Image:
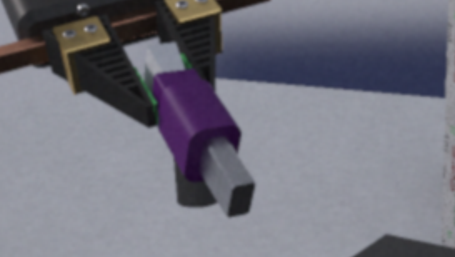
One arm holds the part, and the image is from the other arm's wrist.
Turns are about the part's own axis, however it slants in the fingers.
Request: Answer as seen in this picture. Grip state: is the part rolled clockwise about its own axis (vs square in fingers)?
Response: Yes
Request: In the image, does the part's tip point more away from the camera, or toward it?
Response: Toward
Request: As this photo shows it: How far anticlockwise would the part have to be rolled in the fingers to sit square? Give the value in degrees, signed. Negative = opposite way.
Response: 11
